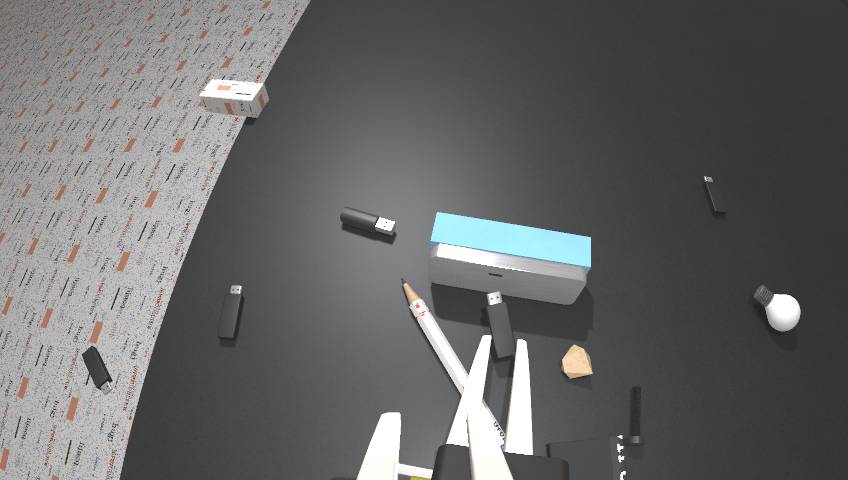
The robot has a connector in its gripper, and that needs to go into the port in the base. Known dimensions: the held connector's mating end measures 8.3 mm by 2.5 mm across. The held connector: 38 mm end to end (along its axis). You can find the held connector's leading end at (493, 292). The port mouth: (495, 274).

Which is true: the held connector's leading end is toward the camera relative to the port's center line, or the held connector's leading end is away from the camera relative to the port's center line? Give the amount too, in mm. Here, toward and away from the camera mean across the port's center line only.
0.2 mm toward
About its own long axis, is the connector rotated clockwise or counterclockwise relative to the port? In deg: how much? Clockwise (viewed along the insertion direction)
Hard to tell from this view: somewhere between 4° clockwise and 30° counterclockwise. A closer look or another angle would help.
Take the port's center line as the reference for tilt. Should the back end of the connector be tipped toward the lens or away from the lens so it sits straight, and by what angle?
Toward the lens, 28°
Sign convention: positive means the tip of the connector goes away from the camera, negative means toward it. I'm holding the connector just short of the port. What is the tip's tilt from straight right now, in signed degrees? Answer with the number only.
-28
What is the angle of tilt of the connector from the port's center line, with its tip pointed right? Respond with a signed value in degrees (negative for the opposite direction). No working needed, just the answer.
-20
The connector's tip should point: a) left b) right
b
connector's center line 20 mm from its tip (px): (500, 325)
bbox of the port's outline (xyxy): [488, 273, 502, 276]
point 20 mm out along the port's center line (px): (491, 304)
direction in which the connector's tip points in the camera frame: [-0.21, -0.97, 0.11]
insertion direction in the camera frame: [0.19, -0.83, 0.52]
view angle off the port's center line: 62°
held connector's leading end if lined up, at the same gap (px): (493, 292)
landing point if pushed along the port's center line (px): (495, 274)
